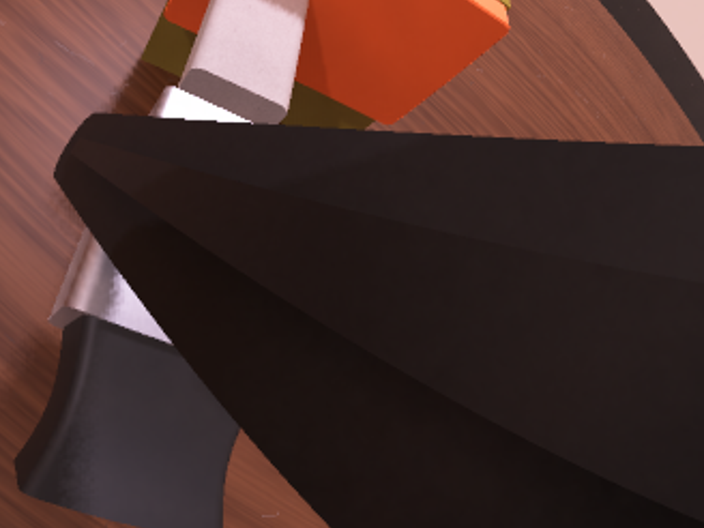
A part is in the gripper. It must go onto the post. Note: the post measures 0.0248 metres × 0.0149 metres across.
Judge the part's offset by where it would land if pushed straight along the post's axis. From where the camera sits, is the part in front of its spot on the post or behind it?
in front

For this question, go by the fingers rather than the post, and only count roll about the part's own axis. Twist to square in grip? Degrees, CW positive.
+17°
